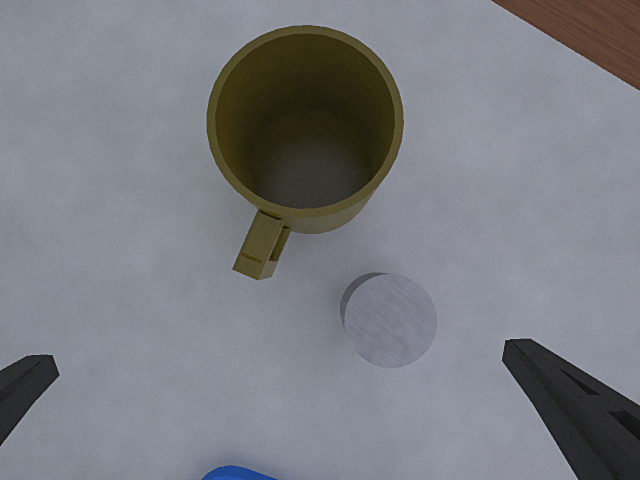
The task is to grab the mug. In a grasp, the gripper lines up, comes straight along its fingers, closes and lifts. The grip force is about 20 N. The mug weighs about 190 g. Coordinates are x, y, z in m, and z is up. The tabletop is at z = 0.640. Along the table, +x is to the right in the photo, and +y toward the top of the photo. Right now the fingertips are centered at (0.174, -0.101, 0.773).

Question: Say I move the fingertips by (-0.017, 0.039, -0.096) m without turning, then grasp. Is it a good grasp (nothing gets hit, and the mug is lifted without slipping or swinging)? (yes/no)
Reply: yes
